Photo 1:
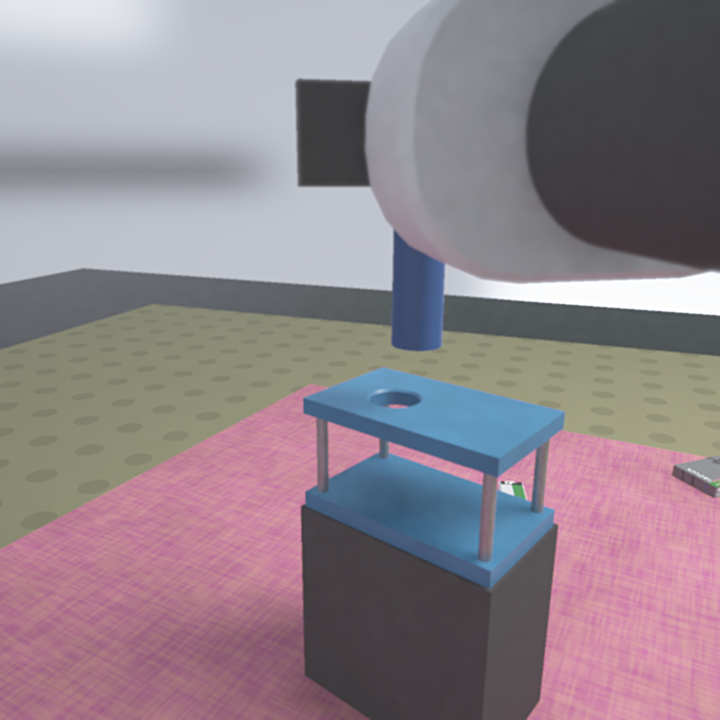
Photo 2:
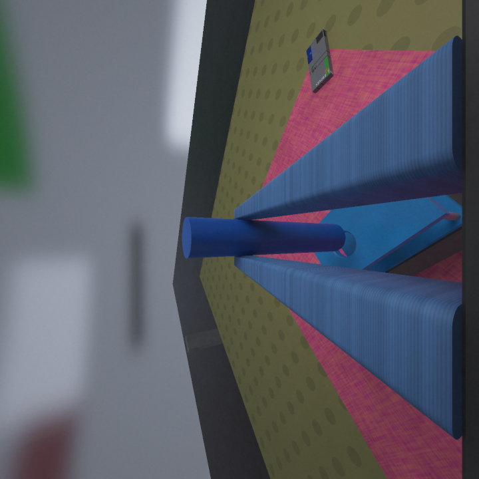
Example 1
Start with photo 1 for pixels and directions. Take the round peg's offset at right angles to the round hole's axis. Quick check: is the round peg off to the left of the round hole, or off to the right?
It's off to the right.
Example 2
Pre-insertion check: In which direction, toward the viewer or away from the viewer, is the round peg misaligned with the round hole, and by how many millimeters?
Toward the viewer, 8.2 mm
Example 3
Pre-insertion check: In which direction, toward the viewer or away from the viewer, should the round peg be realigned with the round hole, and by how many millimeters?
Away from the viewer, 8.2 mm
